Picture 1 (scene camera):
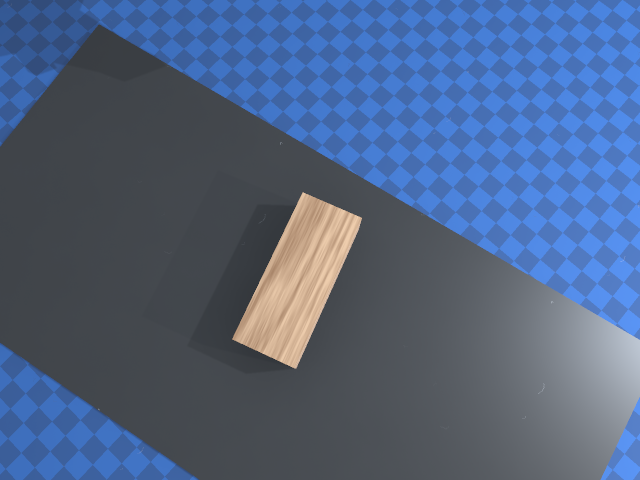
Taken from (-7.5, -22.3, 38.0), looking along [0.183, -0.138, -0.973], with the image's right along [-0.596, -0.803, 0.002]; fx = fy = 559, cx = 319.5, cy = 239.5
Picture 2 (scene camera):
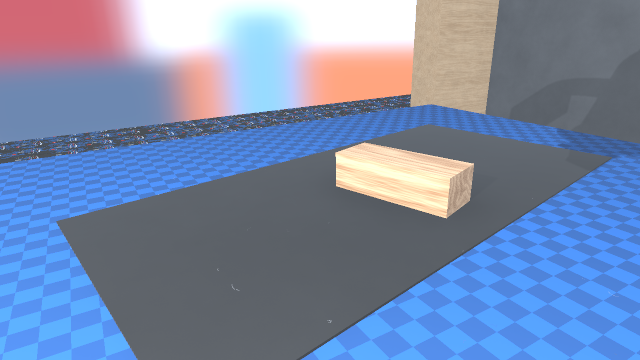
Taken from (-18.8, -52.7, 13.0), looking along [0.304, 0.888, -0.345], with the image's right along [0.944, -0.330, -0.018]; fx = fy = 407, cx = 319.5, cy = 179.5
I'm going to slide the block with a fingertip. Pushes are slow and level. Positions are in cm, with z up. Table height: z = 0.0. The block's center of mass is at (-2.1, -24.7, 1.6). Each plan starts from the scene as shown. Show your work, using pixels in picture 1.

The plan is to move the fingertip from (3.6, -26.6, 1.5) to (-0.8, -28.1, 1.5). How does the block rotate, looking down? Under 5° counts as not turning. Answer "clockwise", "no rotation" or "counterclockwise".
Center of mass: (299, 280)
Path: (272, 199) to (329, 235)
Looking along the push, its line passes 3.7 cm left of the center of mass.
Pushing on the left turns it clockwise.
Answer: clockwise

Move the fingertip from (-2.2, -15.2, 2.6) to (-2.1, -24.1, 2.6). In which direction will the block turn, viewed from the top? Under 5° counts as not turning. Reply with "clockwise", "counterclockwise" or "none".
Center of mass: (299, 280)
Path: (175, 369) to (291, 284)
The line of the push goes through the center of mass.
The fingertip meets that side 61° from head-on, so it slides along it, and the force ends up right of the center of mass.
That turns it counterclockwise.
Answer: counterclockwise

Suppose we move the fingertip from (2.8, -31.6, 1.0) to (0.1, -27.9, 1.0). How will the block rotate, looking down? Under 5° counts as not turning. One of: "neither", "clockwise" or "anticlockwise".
Center of mass: (299, 280)
Path: (337, 168) to (318, 228)
Looking along the push, its line passes 0.1 cm left of the center of mass.
That leaves almost no lever to turn it.
Answer: neither

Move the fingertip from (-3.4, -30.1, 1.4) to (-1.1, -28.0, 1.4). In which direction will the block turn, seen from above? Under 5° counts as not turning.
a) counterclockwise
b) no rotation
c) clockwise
Center of mass: (299, 280)
Path: (375, 249) to (330, 240)
Looking along the push, its line passes 3.1 cm right of the center of mass.
Pushing on the right turns it counterclockwise.
Answer: a

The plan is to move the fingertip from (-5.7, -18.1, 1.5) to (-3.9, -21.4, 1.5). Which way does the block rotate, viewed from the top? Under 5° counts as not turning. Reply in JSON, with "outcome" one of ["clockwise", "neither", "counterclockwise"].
Center of mass: (299, 280)
Path: (248, 387) to (274, 333)
Looking along the push, its line passes 0.1 cm left of the center of mass.
That leaves almost no lever to turn it.
Answer: {"outcome": "neither"}

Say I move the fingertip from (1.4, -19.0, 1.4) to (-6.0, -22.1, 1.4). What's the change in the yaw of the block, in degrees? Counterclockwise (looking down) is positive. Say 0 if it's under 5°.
Center of mass: (299, 280)
Path: (198, 291) to (302, 353)
Looking along the push, its line passes 3.9 cm right of the center of mass.
Pushing on the right turns it counterclockwise.
Answer: 47

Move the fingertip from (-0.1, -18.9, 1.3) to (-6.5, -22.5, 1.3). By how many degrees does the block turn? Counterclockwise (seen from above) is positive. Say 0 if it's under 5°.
Center of mass: (299, 280)
Path: (209, 309) to (312, 356)
Looking along the push, its line passes 4.1 cm right of the center of mass.
Pushing on the right turns it counterclockwise.
Answer: 51
